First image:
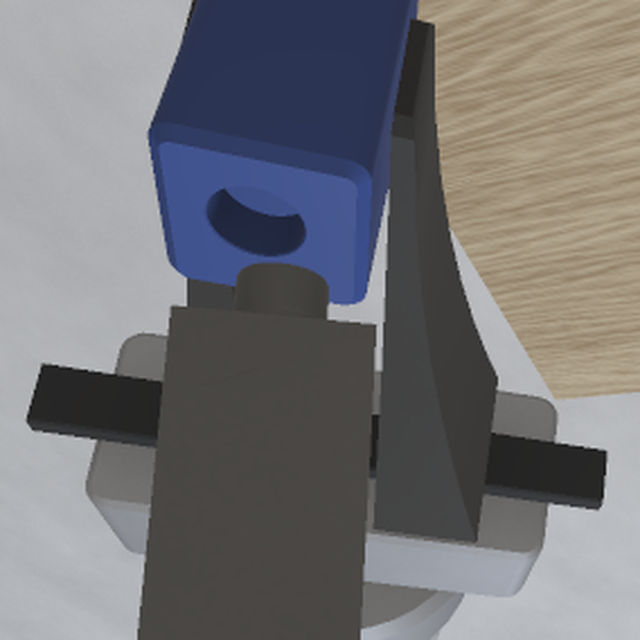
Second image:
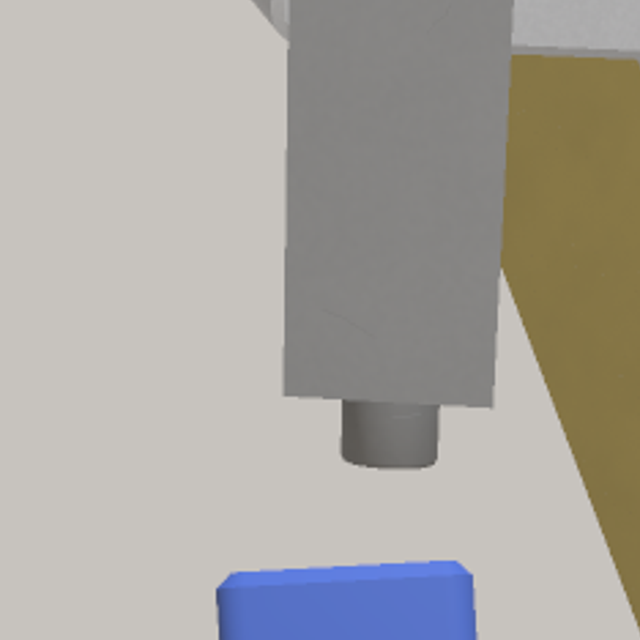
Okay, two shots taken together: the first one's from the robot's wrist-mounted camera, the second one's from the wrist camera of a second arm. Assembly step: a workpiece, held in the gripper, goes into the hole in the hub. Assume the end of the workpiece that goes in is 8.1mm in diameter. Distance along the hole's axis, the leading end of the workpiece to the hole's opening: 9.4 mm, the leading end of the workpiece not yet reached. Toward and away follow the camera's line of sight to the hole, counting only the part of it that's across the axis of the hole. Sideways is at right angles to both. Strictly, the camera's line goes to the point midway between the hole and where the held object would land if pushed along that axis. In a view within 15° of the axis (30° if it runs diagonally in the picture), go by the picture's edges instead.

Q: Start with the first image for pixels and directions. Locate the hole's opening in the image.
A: (255, 222)
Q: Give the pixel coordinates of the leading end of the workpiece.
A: (283, 280)
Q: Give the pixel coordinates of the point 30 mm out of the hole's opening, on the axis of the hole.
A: (182, 478)
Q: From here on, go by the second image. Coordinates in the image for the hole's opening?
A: (341, 573)
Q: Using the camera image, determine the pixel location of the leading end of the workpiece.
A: (389, 460)
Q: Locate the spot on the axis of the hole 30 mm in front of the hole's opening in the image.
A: (316, 204)
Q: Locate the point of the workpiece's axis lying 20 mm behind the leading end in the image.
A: (397, 212)
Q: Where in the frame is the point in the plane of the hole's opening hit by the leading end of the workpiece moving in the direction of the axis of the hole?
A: (396, 572)
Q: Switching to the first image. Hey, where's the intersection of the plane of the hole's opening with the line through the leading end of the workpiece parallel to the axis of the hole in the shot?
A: (302, 208)
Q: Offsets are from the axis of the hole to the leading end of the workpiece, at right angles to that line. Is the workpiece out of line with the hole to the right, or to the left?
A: right
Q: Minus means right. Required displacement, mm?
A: 3.7 mm
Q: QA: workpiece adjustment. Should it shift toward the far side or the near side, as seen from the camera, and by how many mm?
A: Far side, 4.1 mm
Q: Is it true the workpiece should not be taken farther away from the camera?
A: No
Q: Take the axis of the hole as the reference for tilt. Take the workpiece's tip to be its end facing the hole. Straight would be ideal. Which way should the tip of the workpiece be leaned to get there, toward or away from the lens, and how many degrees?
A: Away from the lens, 15°
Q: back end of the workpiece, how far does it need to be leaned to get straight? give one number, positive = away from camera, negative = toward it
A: -15°
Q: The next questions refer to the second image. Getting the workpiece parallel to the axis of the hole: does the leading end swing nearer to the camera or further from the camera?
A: Nearer
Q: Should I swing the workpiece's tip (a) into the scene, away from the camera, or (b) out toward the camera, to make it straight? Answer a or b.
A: b
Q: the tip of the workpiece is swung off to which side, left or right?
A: left
